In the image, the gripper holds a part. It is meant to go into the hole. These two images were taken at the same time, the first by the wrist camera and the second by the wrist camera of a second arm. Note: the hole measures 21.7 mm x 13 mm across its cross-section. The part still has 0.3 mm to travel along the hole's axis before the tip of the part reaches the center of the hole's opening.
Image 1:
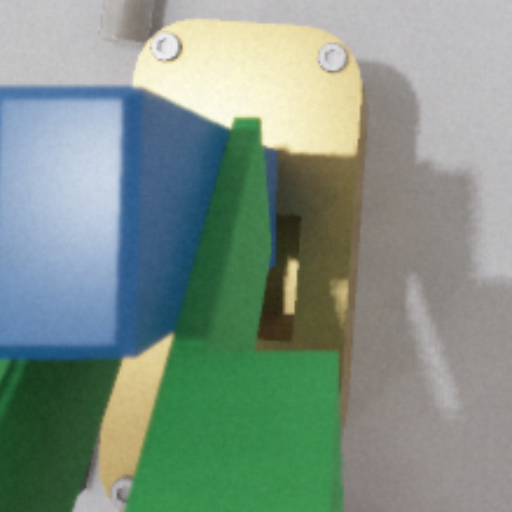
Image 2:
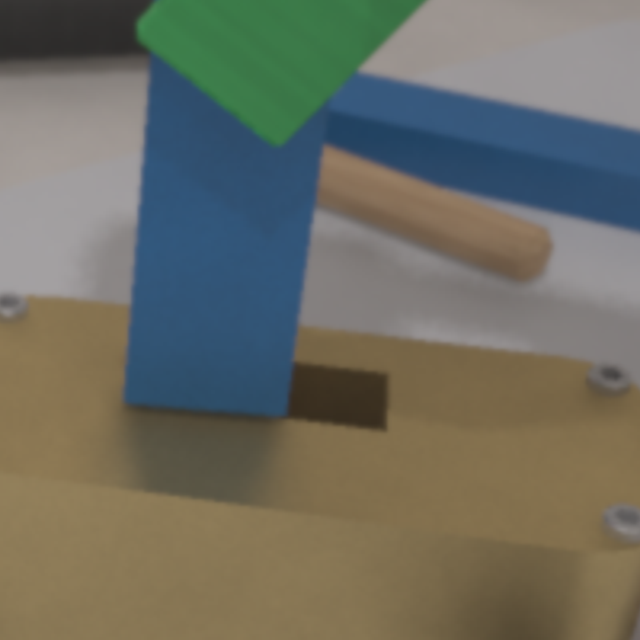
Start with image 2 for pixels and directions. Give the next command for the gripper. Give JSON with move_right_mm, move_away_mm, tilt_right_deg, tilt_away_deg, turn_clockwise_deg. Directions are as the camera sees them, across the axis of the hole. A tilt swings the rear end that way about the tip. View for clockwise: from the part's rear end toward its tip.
{"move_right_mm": 11.7, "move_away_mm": 3.4, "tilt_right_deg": 1, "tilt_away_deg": -1, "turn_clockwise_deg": 4}

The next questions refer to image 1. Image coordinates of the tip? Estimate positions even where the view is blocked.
(245, 207)

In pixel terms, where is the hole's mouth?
(259, 275)

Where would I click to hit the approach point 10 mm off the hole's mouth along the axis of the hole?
(250, 281)

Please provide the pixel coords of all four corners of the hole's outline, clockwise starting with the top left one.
(227, 210), (301, 215), (292, 342), (217, 336)

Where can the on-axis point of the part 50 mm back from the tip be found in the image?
(184, 211)

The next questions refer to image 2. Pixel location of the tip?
(204, 392)

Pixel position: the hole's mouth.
(299, 391)

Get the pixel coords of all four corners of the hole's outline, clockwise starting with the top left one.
(217, 352), (389, 373), (387, 431), (208, 408)

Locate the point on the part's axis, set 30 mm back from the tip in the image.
(227, 174)

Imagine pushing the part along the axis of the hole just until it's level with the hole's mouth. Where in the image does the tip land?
(203, 394)

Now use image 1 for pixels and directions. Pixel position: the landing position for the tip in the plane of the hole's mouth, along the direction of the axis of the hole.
(245, 207)

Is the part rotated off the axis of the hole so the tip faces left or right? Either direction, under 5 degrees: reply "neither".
neither

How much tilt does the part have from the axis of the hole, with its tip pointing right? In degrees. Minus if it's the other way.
-1
